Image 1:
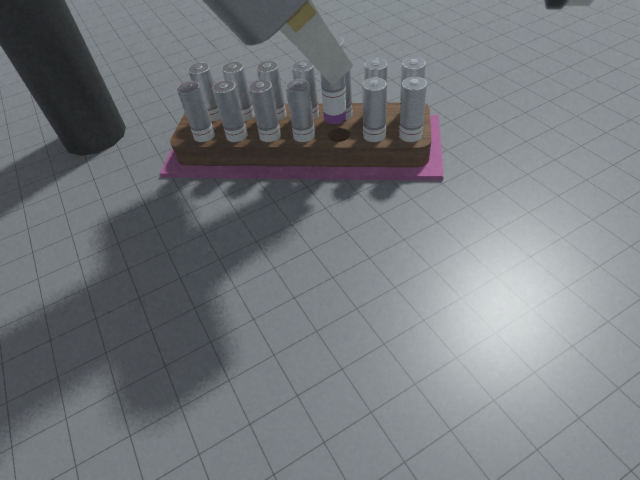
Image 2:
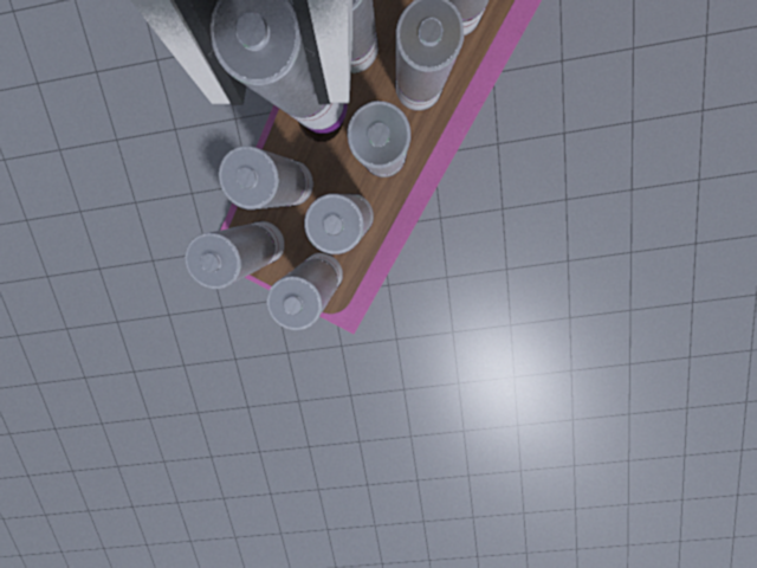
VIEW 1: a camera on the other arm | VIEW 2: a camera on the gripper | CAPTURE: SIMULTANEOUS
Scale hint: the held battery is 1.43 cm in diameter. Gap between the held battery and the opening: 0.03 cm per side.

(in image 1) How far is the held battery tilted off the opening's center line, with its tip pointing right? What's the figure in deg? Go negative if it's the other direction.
-0.9

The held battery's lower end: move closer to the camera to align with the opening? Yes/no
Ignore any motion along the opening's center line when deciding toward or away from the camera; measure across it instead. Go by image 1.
yes

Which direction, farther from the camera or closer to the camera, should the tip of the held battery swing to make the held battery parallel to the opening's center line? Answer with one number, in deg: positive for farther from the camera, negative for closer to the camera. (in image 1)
-0.7

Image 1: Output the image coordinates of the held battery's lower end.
[335, 117]

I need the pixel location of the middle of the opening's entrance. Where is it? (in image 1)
[338, 134]

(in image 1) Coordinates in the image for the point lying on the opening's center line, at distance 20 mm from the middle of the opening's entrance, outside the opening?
[337, 108]

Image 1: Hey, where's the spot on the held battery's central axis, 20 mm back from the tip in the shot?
[333, 89]

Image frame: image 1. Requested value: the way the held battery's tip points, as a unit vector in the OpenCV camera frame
[0.07, 0.65, 0.76]

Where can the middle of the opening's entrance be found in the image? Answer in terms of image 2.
[320, 117]

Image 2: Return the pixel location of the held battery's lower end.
[322, 106]

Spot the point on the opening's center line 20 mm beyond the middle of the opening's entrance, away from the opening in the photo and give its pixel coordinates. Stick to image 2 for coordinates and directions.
[305, 101]

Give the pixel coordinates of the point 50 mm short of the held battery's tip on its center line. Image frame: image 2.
[254, 33]

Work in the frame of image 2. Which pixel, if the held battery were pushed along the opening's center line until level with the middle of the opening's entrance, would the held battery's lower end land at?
[329, 114]

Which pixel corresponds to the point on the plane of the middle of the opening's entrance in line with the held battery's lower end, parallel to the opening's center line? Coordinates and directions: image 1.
[336, 132]
